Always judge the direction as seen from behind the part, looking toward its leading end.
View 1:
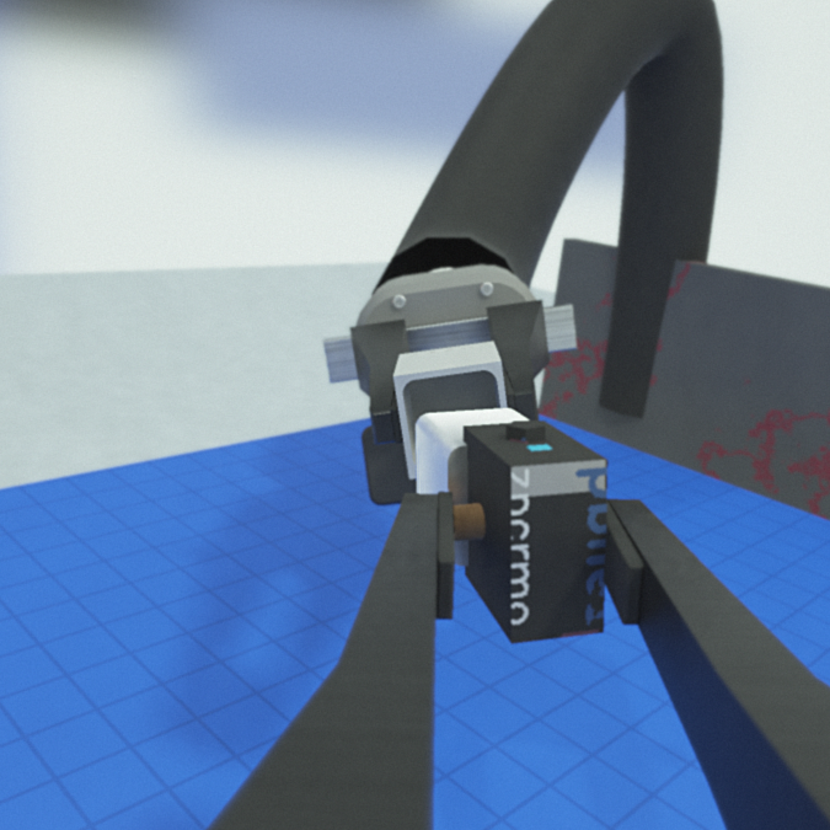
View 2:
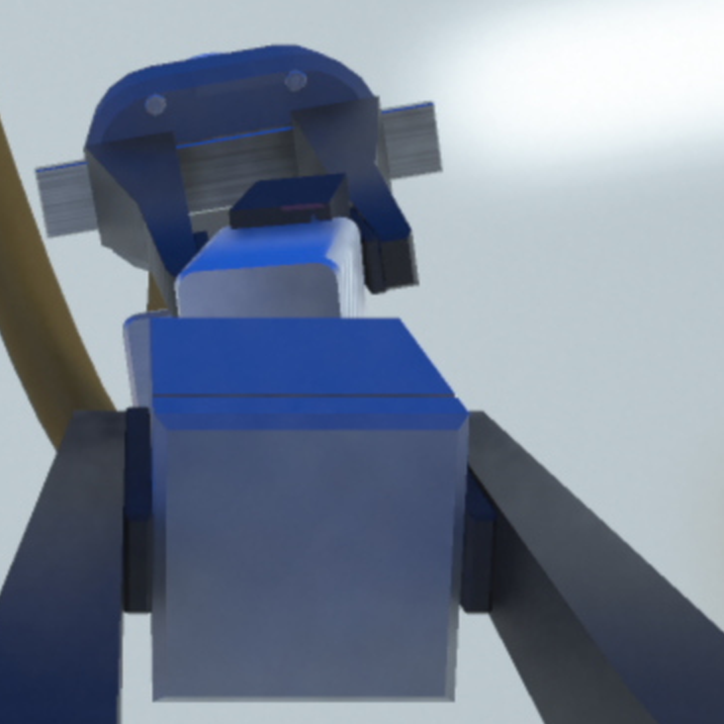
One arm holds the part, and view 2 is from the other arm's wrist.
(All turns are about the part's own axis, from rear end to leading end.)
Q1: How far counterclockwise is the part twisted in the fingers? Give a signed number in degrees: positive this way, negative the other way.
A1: 3

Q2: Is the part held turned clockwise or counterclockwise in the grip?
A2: Counterclockwise

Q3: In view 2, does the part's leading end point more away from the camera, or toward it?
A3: Toward
